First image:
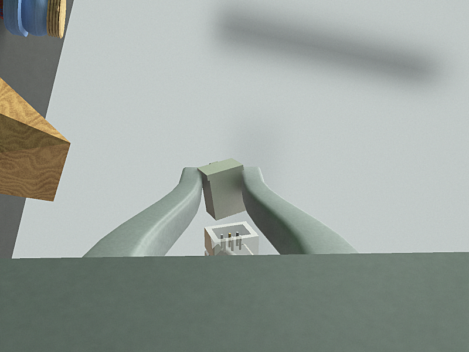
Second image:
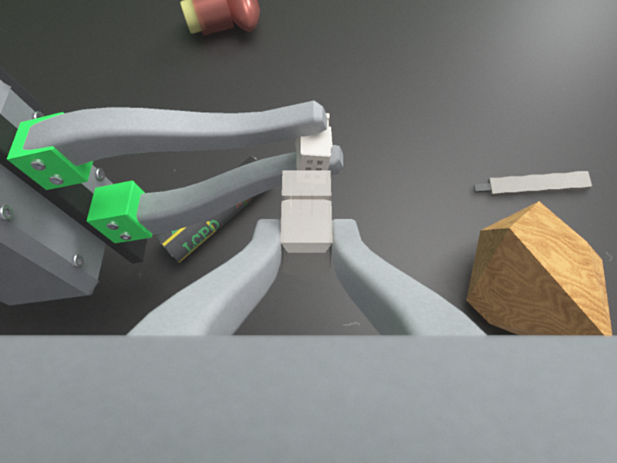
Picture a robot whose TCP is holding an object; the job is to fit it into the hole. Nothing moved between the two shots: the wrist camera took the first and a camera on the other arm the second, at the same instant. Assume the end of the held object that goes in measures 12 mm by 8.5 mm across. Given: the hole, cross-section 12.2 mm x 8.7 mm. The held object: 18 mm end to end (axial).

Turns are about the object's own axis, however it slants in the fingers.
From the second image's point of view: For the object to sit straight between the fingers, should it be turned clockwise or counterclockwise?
Counterclockwise
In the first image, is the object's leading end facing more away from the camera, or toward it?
Away
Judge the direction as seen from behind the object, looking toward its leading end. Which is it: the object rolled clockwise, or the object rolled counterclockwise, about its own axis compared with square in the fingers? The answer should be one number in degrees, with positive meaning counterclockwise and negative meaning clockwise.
24
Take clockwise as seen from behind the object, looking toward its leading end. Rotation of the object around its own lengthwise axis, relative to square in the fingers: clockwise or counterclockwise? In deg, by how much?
Counterclockwise, 24 deg
